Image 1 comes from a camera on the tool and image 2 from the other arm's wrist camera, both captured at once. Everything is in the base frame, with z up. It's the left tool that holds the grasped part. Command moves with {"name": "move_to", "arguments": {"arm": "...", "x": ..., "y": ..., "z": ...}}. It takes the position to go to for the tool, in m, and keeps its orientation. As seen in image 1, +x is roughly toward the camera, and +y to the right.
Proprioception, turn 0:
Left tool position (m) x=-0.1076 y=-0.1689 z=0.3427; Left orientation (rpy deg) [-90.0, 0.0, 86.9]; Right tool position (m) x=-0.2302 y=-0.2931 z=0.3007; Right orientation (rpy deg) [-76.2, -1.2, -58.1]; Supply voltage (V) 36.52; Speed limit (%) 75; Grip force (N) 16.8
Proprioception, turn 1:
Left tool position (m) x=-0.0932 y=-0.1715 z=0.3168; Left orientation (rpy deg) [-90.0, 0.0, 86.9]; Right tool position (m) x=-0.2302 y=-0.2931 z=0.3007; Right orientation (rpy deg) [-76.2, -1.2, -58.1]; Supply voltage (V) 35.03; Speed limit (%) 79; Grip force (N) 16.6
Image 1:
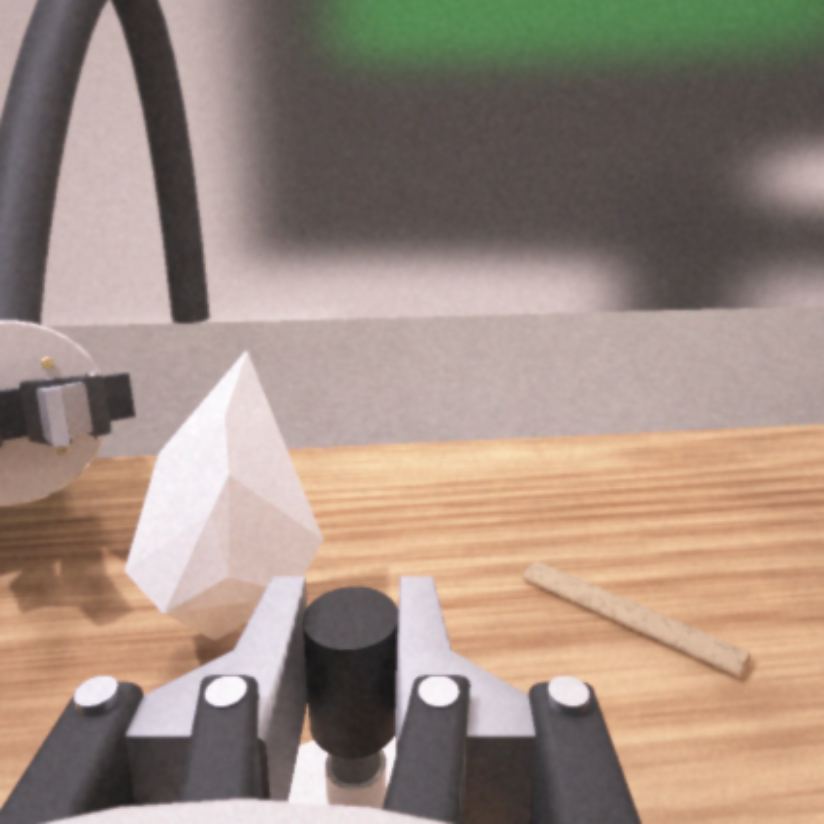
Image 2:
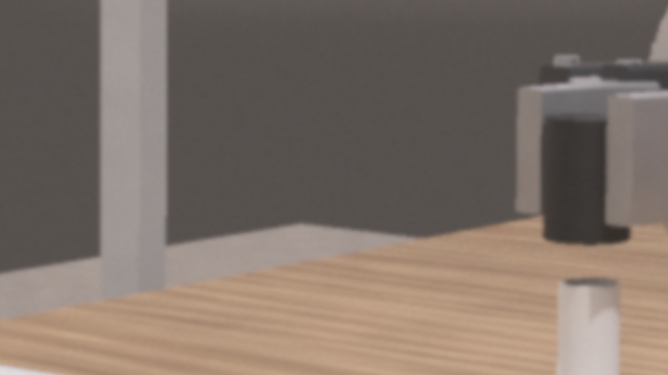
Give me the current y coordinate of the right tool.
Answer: -0.2931 m

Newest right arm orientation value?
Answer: [-76.2, -1.2, -58.1]

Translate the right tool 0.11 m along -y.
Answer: {"name": "move_to", "arguments": {"arm": "right", "x": -0.2302, "y": -0.4031, "z": 0.3007}}
